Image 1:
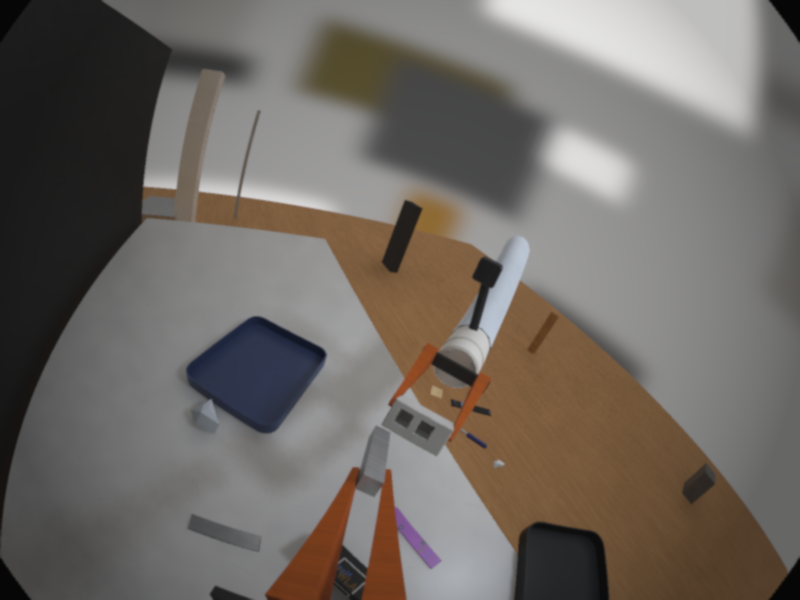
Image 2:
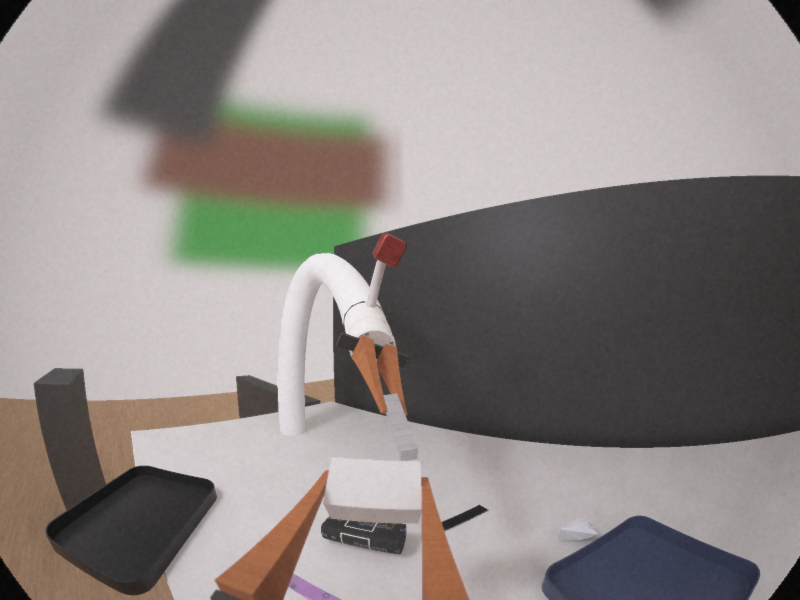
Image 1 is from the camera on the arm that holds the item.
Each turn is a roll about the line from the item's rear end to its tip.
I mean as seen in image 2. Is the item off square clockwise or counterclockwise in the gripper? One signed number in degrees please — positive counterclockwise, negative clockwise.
27
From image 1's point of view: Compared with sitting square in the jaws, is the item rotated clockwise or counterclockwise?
clockwise
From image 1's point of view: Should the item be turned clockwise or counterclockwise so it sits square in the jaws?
counterclockwise
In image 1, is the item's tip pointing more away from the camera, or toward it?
away
